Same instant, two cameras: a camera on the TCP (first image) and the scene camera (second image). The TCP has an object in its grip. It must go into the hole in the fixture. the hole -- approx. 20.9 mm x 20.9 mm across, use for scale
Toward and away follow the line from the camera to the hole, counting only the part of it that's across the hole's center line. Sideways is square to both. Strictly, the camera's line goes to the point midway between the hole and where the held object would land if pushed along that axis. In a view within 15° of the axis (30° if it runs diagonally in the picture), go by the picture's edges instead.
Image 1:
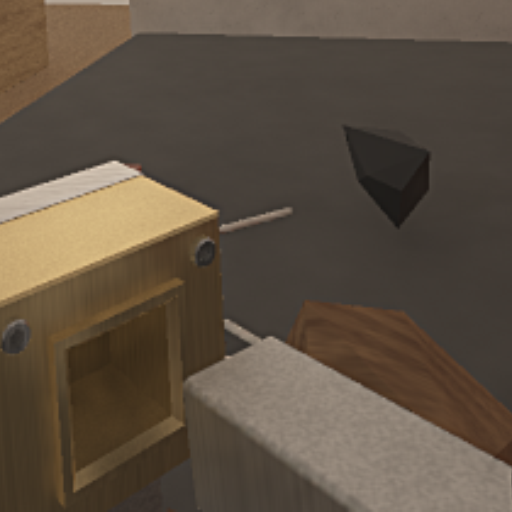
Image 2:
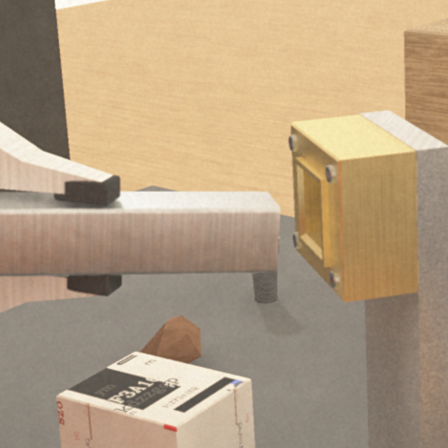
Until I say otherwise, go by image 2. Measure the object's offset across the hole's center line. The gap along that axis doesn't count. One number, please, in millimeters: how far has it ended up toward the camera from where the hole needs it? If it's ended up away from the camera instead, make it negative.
+10 mm

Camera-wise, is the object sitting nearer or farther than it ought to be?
nearer

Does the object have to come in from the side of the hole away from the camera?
No

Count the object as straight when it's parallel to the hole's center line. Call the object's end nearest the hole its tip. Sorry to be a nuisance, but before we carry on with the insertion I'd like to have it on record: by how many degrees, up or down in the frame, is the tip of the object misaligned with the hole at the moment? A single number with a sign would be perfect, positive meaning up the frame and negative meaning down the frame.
-7°

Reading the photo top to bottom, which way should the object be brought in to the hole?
Toward the top
